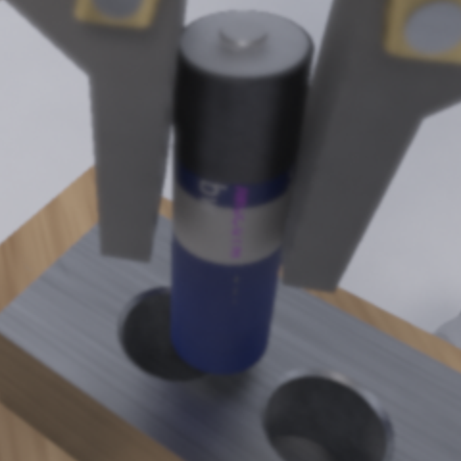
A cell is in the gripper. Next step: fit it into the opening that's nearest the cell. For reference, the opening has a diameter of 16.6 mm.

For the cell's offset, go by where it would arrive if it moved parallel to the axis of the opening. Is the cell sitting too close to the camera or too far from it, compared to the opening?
Too close

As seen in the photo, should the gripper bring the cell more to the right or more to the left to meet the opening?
It should bring it more to the left.

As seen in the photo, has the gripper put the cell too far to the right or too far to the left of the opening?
It has put it too far to the right.

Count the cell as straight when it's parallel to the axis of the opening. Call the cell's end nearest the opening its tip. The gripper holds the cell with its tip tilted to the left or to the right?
The tip is tilted to the right.
